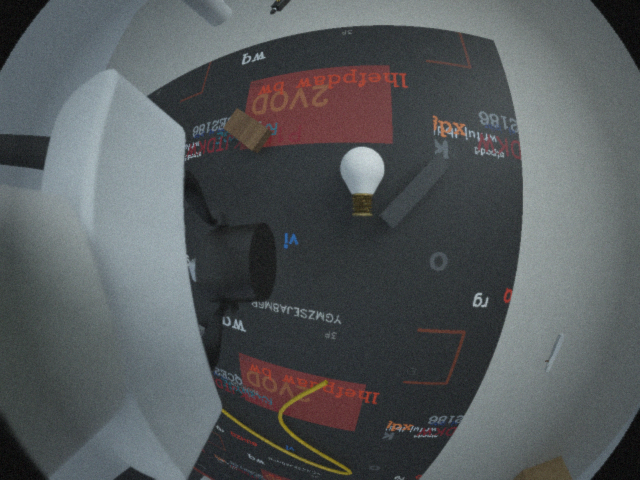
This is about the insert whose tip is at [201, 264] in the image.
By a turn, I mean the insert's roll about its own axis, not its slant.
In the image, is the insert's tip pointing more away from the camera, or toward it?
Away
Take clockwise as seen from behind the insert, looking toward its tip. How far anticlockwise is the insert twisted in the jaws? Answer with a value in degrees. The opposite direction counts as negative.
17
